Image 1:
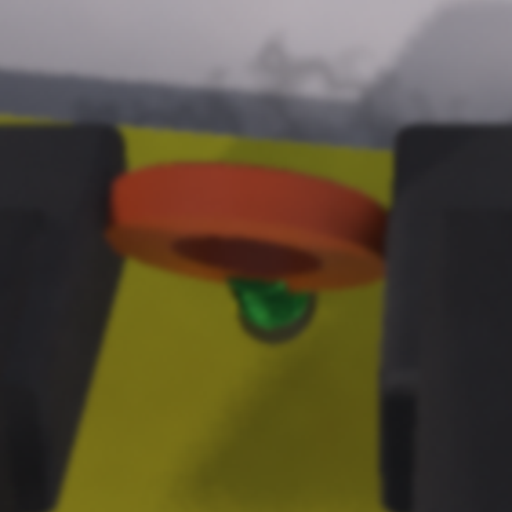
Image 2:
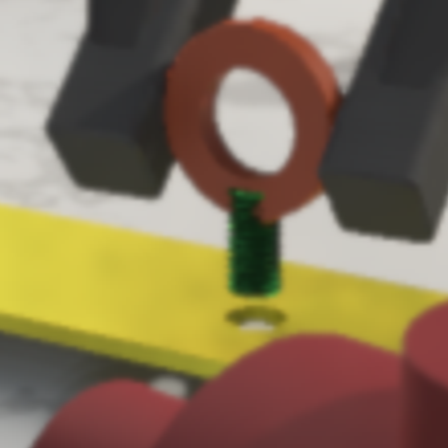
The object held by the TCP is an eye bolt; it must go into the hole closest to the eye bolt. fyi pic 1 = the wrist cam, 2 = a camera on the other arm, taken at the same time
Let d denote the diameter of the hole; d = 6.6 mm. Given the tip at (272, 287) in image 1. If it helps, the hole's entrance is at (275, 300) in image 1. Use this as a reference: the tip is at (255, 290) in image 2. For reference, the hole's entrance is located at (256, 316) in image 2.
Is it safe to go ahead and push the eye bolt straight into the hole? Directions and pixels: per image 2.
Yes. It's lined up and straight, so slide it straight in.
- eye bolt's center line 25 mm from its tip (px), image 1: (239, 197)
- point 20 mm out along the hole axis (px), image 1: (249, 233)
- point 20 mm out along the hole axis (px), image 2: (256, 122)
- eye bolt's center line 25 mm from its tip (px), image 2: (254, 40)
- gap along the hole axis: 3 mm
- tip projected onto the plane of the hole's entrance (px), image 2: (255, 317)
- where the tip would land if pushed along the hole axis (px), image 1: (275, 296)
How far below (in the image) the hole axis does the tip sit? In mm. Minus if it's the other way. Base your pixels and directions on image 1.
0
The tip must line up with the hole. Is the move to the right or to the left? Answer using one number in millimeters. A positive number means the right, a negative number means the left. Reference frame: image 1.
0
